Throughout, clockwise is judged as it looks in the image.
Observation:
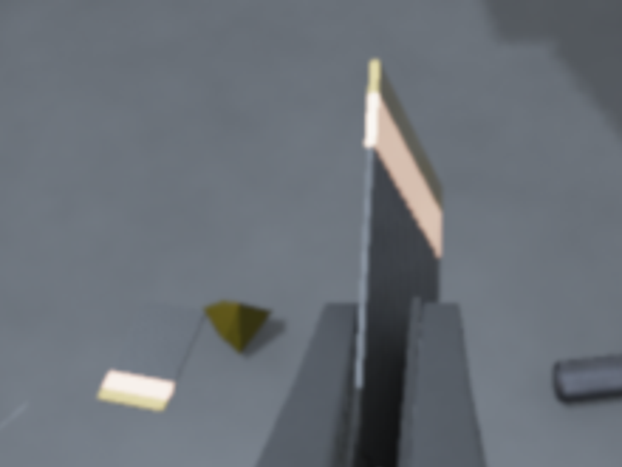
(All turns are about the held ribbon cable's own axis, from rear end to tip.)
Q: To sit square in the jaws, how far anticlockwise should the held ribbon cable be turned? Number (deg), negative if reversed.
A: -14
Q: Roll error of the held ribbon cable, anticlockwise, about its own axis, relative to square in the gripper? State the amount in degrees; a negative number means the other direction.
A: +14
